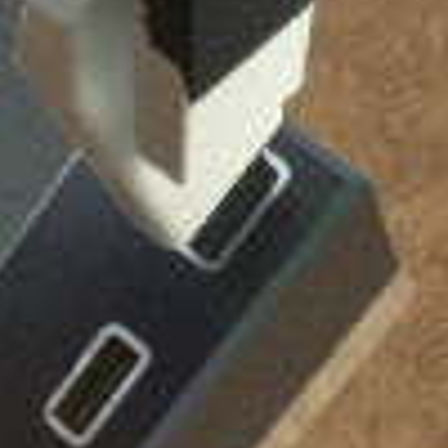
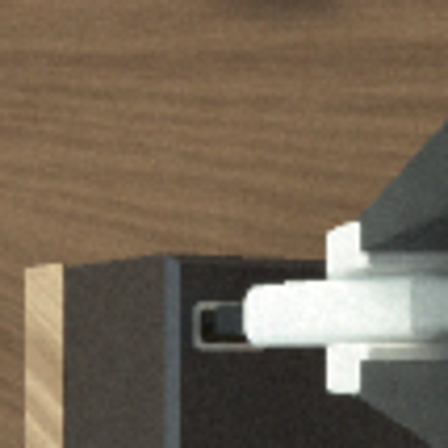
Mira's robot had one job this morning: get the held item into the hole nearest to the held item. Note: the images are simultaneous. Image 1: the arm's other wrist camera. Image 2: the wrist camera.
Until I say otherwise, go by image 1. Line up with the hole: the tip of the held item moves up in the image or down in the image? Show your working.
Tip at [227, 209], hole at [230, 207]
Gap along the axis ≈ 2.3 mm
Pushed straight in, it lands at [232, 216]
Its miss has a component of 9.9 px down in the image
Scale that way ≈ 8.51 px/mm
Offset = 9.9 / 8.51 = 1.2 mm
Answer: Up

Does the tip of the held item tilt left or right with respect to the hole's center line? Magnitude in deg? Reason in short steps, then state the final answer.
Tip at [227, 209]
30 mm back along its center line: [159, 80]
If it were straight, that would be at [150, 91]
The difference has a component of 8.8 px right
At about 10.41 px/mm, that's 8.8 / 10.41 = 0.8 mm
Its tail end leans asin(0.8 / 30) = 2° that way, so its tip points left
Answer: Left, 2°

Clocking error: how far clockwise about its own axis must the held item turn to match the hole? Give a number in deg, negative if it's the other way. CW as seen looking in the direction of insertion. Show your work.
Across its tip, its midline runs from [194, 251] to [260, 166]
Matched to the hole, that would run from [194, 251] to [260, 166]
So it's rolled about 0°
Answer: 0
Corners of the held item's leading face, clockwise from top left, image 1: [246, 155], [275, 177], [208, 262], [180, 240]
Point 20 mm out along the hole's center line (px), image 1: [184, 135]
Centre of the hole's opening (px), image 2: [232, 325]
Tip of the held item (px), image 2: [245, 319]
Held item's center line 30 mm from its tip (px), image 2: [384, 312]
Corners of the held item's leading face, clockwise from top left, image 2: [213, 304], [276, 306], [276, 334], [213, 333]
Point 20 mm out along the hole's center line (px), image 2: [321, 322]
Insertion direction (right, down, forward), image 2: [-0.43, 0.00, 0.90]
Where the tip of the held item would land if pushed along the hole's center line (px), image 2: [236, 320]
